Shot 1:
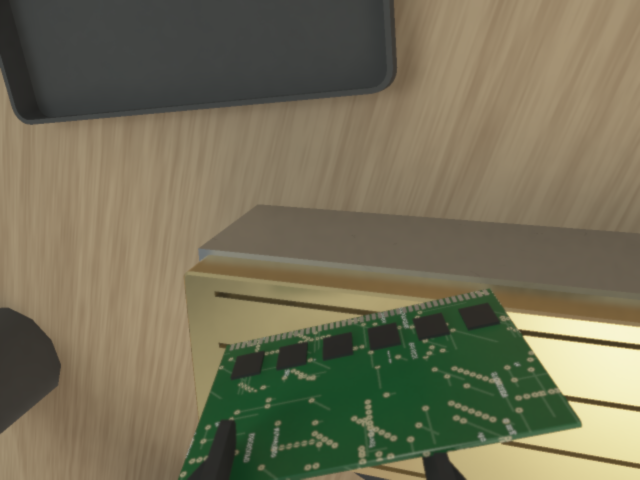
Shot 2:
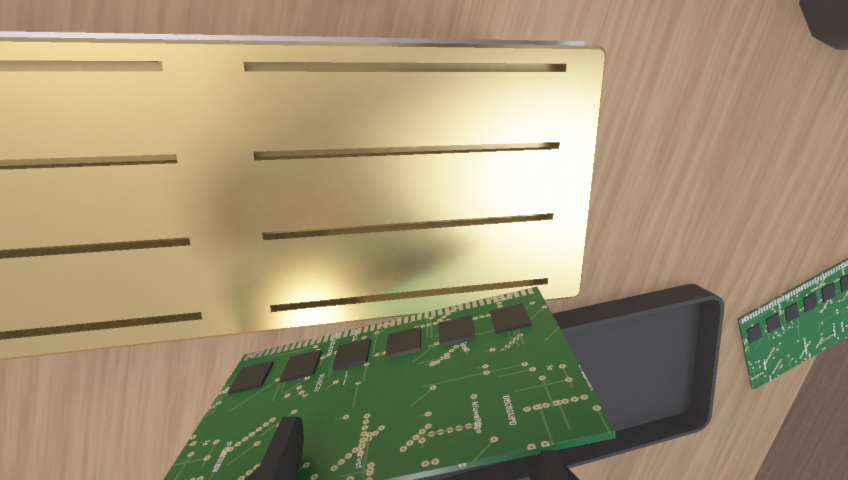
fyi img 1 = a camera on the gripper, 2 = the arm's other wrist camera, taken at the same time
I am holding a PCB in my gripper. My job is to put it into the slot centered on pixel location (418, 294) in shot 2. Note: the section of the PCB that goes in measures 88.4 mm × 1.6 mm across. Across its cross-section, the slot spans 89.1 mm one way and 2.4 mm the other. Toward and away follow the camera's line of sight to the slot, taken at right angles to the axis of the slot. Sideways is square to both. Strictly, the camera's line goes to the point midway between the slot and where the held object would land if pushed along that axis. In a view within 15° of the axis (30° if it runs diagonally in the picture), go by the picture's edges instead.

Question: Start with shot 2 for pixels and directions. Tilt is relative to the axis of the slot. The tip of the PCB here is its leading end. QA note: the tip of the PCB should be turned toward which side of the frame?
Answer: Left
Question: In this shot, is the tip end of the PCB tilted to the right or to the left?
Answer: It's tilted to the right.
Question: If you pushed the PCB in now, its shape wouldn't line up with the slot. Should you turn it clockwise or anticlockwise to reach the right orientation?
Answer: Turn it clockwise.
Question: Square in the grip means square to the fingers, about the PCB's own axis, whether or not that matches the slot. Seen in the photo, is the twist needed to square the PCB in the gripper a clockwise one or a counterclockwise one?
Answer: It's a clockwise twist.
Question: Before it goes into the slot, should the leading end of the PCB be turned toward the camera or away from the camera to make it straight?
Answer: toward
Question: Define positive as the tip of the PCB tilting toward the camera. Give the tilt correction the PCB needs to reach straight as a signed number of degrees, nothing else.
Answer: 4.9
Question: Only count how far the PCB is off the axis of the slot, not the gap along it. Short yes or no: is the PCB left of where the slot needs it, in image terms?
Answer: Yes
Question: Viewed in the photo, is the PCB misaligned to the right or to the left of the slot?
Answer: Left
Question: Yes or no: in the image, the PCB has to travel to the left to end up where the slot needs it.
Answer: No
